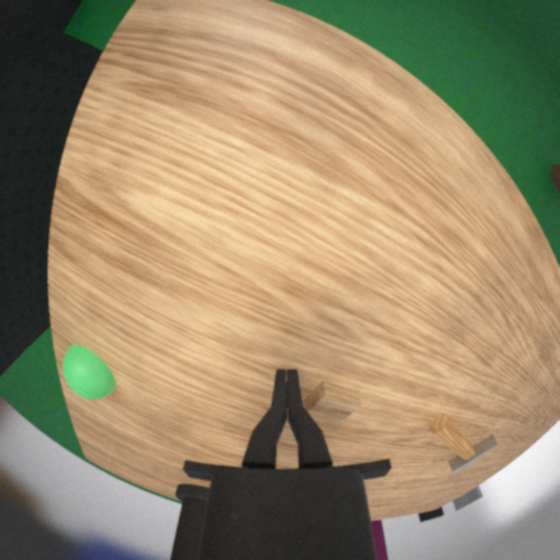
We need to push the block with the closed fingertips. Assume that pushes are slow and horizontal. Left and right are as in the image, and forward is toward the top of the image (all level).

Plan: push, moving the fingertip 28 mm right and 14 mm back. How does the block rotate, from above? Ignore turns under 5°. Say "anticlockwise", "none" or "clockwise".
clockwise
